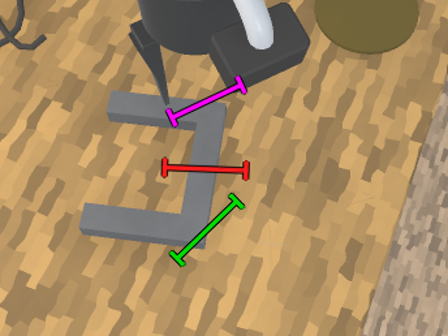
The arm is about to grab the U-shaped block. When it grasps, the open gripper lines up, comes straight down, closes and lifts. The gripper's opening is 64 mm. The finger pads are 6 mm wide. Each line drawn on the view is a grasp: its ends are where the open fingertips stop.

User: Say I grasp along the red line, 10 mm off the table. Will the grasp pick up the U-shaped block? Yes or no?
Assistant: Yes
